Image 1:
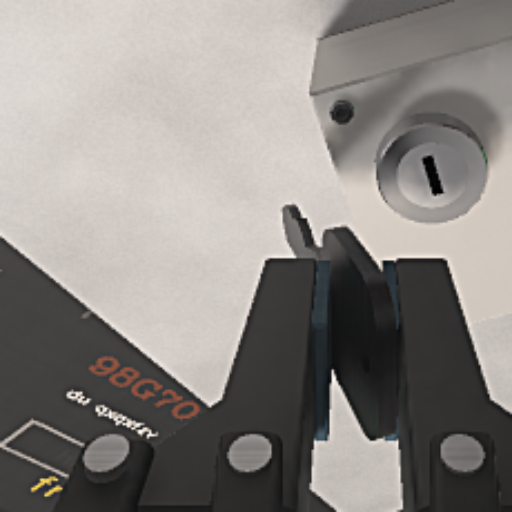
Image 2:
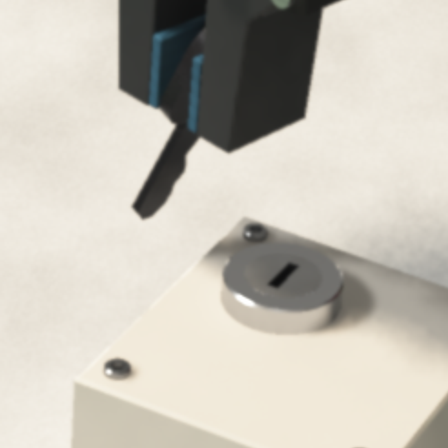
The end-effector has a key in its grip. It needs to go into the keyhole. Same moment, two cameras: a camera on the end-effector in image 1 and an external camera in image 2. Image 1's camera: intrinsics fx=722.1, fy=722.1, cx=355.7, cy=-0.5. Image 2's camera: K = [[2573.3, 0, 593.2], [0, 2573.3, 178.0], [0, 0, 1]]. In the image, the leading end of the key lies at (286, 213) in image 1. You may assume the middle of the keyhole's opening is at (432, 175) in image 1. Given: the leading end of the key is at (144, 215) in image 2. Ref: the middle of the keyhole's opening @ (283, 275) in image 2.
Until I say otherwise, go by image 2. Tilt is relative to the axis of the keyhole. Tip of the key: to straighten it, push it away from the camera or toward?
Toward
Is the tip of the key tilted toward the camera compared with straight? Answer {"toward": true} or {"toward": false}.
{"toward": false}
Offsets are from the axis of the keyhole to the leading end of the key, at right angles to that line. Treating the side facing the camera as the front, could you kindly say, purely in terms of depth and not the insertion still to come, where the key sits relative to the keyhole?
Behind it
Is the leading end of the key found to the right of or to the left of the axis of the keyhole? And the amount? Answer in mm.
26.9 mm left
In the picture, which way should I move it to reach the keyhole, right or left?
right
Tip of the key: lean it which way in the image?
Right
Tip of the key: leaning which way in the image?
Left
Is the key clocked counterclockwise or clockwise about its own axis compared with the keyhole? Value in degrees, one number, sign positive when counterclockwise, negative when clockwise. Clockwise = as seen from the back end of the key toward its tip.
-17
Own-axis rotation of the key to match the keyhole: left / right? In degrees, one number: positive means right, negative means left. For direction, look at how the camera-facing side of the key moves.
17
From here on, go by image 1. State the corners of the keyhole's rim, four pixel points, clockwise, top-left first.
(421, 157), (432, 154), (444, 193), (433, 196)
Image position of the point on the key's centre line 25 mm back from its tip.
(323, 273)
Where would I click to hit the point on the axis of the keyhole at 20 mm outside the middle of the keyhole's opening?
(444, 231)
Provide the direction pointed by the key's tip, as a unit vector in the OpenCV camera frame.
[-0.34, -0.13, 0.93]
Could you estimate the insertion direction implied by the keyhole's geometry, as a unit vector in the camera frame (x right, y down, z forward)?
[0.00, -0.26, 0.97]
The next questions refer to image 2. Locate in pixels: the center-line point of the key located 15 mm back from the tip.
(173, 161)
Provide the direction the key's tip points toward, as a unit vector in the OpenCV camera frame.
[-0.47, 0.68, 0.57]
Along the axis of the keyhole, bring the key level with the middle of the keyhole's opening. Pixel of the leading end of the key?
(144, 221)
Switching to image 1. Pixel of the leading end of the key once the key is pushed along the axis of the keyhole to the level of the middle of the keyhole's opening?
(287, 209)
